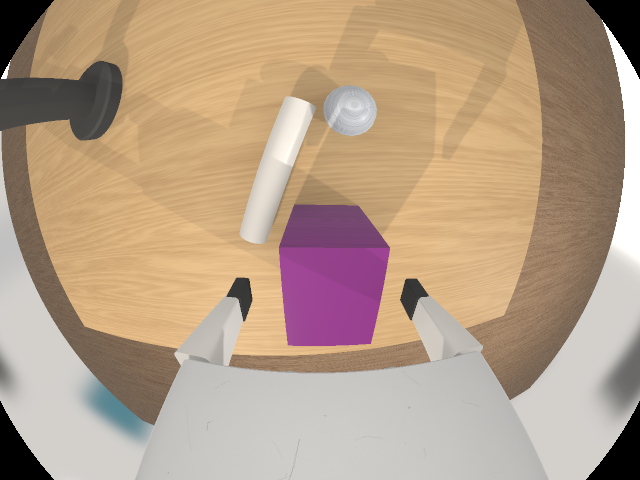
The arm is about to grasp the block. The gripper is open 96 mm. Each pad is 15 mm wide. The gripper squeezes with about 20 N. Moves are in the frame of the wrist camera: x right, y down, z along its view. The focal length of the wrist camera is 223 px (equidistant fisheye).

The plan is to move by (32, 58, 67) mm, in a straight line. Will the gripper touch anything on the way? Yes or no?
No

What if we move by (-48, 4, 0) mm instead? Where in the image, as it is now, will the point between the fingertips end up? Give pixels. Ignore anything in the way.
(251, 295)

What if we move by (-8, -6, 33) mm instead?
(316, 273)

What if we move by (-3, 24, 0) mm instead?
(323, 328)

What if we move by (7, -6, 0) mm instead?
(340, 282)

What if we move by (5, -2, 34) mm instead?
(333, 278)

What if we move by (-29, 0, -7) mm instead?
(279, 293)

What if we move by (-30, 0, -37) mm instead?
(264, 309)
